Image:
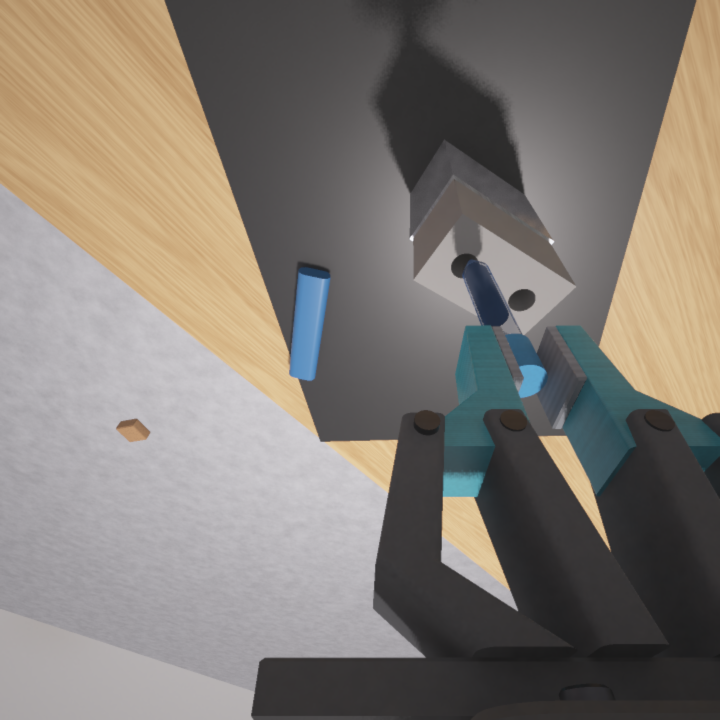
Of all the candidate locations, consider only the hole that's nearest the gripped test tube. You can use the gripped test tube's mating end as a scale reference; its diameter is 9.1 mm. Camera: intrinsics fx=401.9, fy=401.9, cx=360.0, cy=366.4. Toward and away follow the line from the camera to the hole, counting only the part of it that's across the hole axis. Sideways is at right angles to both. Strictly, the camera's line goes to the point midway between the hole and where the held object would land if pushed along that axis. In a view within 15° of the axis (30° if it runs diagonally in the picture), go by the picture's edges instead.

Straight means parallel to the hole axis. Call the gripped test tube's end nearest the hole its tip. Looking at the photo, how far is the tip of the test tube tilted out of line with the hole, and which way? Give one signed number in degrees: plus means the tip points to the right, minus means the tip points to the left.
-5.1°
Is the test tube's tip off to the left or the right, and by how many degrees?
The left, 5.1°
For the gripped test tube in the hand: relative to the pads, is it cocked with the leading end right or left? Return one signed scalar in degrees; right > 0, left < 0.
0.0
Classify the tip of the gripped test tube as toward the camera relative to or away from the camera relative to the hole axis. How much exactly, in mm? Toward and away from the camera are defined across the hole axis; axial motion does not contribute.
Toward, 1.7 mm
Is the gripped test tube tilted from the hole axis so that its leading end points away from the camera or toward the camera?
Toward
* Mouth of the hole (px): (464, 266)
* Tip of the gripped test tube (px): (471, 262)
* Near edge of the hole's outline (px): (462, 254)
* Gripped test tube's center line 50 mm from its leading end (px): (510, 351)
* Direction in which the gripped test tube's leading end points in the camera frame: [0.00, -0.66, 0.75]
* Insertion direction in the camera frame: [0.10, -0.66, 0.75]
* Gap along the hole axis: 1.7 mm
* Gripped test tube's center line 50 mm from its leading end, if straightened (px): (492, 350)
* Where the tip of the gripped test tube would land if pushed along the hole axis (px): (470, 260)
